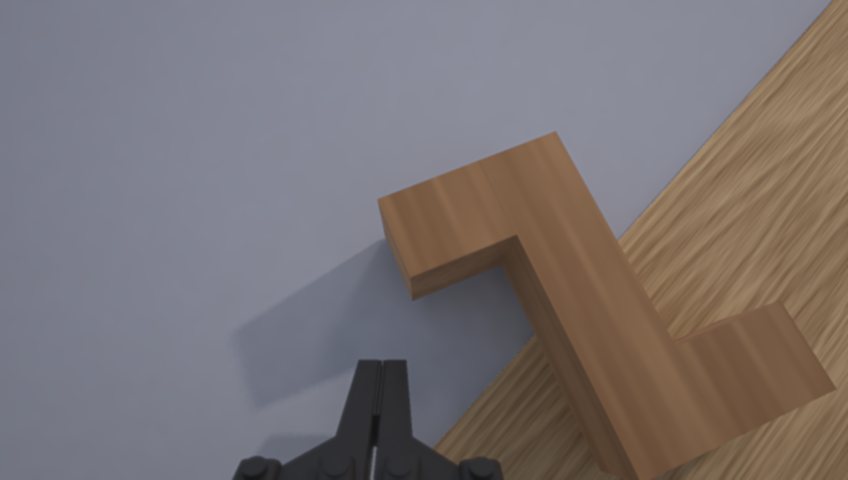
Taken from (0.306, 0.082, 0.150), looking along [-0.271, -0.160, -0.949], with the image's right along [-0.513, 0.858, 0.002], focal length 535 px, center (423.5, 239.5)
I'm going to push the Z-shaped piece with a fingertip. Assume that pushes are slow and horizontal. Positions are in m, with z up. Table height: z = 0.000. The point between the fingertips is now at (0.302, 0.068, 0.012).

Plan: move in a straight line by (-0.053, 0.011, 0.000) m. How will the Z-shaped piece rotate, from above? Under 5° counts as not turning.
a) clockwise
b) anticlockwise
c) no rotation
a
